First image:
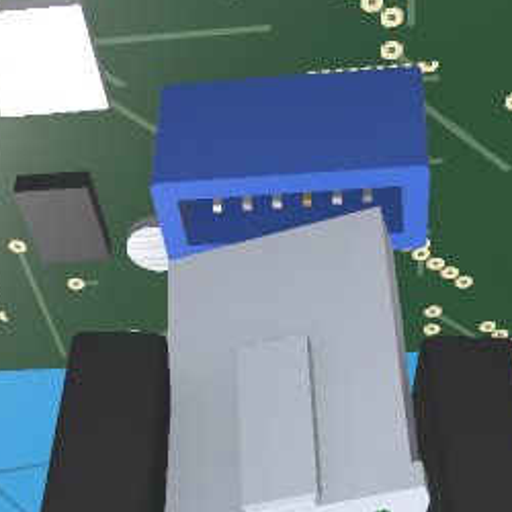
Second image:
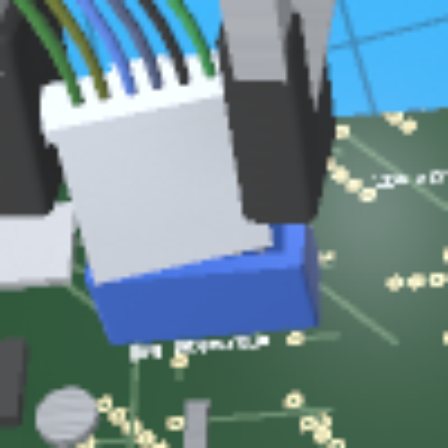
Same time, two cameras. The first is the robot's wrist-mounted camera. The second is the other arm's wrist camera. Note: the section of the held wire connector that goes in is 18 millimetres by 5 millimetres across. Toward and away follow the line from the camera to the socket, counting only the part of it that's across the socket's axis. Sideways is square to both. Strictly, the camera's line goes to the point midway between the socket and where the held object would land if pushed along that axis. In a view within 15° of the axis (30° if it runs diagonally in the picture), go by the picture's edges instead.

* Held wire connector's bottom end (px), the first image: [279, 252]
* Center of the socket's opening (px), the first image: [291, 217]
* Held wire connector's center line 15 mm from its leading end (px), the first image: [288, 398]
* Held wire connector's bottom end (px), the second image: [180, 246]
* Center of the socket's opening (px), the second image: [196, 238]
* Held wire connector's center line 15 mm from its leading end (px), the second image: [161, 159]
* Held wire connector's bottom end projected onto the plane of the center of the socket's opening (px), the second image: [184, 256]
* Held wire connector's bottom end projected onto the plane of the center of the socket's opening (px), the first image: [280, 236]
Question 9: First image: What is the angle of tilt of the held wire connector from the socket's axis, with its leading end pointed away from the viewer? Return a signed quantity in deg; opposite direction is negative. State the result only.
0
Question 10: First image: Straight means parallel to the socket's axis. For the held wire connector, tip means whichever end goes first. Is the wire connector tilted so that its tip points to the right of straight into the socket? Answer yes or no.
no
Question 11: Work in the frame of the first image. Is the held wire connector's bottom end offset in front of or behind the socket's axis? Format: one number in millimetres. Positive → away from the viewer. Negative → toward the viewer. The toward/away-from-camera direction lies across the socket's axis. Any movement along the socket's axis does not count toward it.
2.2
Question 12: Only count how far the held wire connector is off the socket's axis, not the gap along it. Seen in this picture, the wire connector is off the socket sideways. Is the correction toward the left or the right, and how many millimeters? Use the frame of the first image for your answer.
Toward the right, 0.9 mm
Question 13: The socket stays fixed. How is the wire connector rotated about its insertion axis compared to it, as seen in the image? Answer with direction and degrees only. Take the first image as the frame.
counterclockwise 12 degrees
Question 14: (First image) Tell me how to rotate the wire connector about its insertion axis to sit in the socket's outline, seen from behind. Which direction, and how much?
Clockwise, 12 degrees
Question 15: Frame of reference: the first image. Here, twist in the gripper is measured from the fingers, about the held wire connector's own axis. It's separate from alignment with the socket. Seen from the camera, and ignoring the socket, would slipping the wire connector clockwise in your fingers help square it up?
Yes
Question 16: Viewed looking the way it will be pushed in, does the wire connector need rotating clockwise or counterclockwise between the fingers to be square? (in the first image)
clockwise
